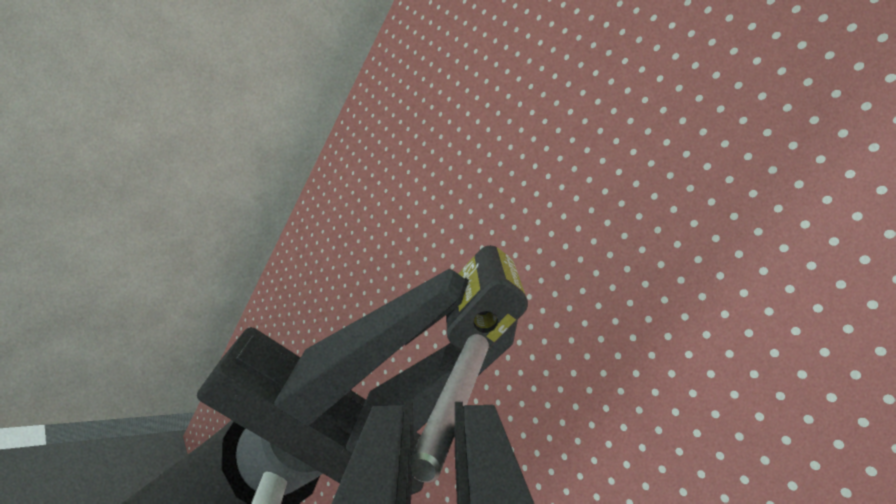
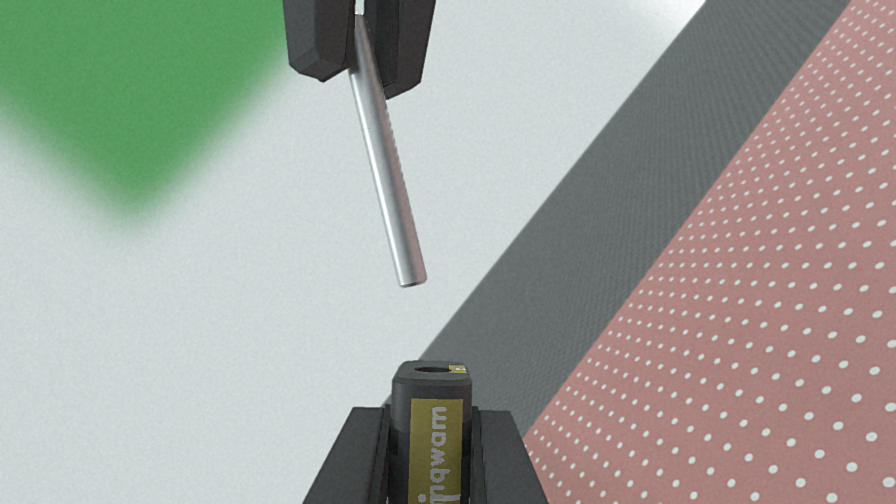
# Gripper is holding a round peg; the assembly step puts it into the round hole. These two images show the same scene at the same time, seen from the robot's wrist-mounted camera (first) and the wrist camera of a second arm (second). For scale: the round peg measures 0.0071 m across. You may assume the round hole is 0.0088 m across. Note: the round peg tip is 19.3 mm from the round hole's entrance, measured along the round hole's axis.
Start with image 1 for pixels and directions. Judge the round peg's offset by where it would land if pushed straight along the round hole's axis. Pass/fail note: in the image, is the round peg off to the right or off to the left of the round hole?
Off to the left
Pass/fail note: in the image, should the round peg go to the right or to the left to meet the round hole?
To the right
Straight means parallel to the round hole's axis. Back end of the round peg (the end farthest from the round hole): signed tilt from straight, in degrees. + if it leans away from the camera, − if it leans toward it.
-8°
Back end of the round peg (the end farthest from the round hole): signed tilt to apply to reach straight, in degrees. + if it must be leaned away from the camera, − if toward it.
8°
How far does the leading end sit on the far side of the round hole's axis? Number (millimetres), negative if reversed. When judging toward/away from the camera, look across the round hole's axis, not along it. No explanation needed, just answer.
-3.5
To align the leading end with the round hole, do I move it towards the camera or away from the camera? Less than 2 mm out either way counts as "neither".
Away
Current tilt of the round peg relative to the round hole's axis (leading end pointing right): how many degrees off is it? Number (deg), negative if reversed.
13
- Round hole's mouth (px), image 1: (485, 322)
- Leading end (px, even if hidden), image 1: (477, 343)
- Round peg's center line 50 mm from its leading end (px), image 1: (439, 432)
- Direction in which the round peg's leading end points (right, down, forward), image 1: [0.23, -0.25, 0.94]
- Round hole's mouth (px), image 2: (433, 369)
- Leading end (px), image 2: (413, 285)
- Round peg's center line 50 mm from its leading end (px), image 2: (364, 75)
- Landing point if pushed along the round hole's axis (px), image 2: (411, 369)
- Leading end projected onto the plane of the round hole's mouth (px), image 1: (473, 315)
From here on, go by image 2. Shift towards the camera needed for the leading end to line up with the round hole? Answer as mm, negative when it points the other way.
-0.4
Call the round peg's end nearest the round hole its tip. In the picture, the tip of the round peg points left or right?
right
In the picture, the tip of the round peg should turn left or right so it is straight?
left
